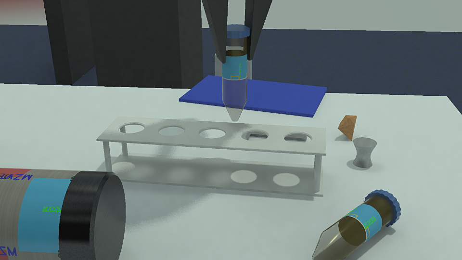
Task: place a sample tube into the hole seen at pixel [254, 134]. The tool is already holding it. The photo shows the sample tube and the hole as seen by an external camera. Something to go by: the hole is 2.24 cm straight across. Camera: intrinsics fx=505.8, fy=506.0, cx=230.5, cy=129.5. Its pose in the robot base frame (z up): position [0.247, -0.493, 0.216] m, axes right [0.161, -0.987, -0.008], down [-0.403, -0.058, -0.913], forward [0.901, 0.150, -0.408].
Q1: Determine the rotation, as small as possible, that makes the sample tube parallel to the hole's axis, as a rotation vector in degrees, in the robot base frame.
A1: [0, 0, 0]

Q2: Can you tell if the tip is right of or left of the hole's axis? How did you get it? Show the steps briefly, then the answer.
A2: Tip at (234, 120), hole at (254, 134)
Gap along the axis ≈ 0.2 mm
Pushed straight in, it lands at (234, 120)
Its miss has a component of 19.6 px left
Scale that way ≈ 1.16 px/mm
Offset = 19.6 / 1.16 = 16.9 mm
Final answer: left

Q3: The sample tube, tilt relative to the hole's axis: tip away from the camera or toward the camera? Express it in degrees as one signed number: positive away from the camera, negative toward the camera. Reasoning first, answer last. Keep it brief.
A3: If it were straight, the sample tube would be seen about 67° from end-on
It's seen about 67° from end-on
Its top leans 67 - 67 = 0°
Final answer: 0

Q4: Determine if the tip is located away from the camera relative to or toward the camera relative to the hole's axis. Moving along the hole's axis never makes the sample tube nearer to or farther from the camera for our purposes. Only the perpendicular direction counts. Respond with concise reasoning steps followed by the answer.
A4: Tip at (234, 120), hole at (254, 134)
Gap along the axis ≈ 0.2 mm
Pushed straight in, it lands at (234, 120)
Its miss has a component of 14.2 px away from the camera
Scale that way ≈ 0.47 px/mm
Offset = 14.2 / 0.47 = 30.2 mm
Final answer: away

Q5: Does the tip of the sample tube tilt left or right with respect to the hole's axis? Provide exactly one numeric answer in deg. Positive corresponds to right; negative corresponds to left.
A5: 0

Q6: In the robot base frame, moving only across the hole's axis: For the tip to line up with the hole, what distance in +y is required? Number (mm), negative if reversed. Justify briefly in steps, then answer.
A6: Move right ≈ 17.0 mm, along [0.14, -0.99, 0.00]
Move away from the camera ≈ -30.6 mm, along [0.99, 0.14, 0.00]
y: 17.0 × -0.99 + -30.6 × 0.14 = -21.1 mm
Final answer: -21.1

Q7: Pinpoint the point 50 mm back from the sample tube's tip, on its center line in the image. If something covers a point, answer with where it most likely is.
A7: (234, 66)

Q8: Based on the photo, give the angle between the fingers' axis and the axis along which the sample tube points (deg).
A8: 6°

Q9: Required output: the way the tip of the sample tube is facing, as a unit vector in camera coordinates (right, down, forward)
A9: [0.01, 0.91, 0.41]

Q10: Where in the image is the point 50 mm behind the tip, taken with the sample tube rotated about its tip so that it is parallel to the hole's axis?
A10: (234, 66)
